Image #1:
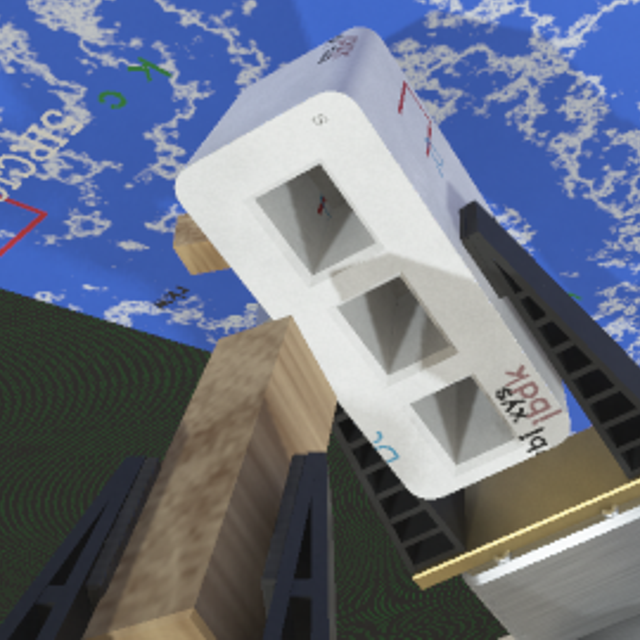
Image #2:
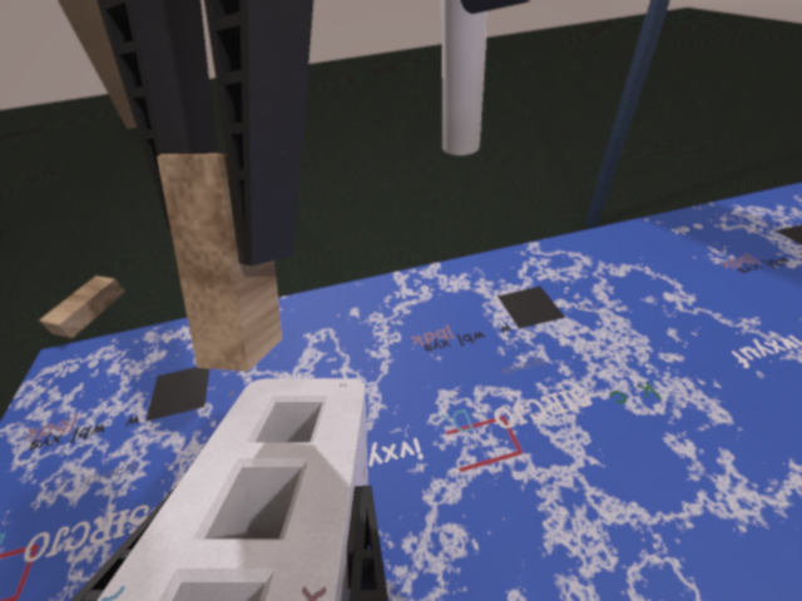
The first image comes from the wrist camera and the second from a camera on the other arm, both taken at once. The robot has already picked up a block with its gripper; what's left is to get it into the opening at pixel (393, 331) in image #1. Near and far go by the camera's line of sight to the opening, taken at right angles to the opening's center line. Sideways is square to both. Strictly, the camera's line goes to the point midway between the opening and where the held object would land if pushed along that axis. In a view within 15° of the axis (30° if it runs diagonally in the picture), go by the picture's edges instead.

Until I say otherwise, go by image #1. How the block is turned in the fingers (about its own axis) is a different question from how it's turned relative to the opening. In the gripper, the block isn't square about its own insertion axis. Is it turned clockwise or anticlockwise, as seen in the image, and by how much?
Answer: anticlockwise, 20.2°
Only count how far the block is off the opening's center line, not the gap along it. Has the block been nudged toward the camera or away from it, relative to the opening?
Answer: Toward it
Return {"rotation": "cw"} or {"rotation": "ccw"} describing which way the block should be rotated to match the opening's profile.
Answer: {"rotation": "ccw"}
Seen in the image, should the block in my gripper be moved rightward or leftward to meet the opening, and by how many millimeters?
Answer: Rightward, 22.1 mm
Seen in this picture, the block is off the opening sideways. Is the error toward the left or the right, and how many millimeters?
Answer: Toward the left, 22.1 mm
